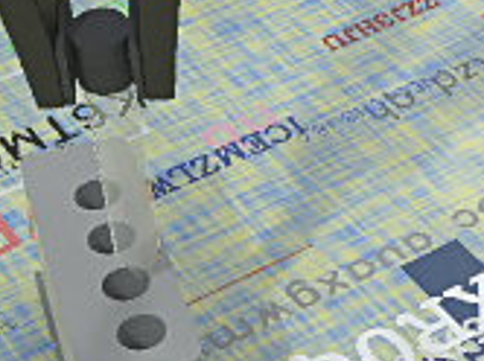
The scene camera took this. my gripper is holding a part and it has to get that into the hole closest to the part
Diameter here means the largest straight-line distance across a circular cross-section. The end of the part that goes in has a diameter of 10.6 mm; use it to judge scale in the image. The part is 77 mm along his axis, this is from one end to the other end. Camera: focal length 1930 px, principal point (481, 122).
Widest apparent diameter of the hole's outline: 50 px
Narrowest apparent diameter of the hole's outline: 33 px
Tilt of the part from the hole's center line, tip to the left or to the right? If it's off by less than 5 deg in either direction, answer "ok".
ok
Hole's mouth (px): (126, 283)
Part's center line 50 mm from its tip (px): (115, 122)
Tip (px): (142, 275)
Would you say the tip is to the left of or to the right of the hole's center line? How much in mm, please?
Right, 4.0 mm
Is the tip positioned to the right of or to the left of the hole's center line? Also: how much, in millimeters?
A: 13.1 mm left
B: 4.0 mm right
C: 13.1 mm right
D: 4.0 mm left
B
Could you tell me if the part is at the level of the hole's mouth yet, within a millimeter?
Yes
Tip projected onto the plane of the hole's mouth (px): (142, 275)
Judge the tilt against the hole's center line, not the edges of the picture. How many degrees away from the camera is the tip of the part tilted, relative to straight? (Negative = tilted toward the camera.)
5.5°
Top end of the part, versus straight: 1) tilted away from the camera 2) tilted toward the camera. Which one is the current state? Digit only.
2
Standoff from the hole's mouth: 0.3 mm
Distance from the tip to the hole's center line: 4.3 mm
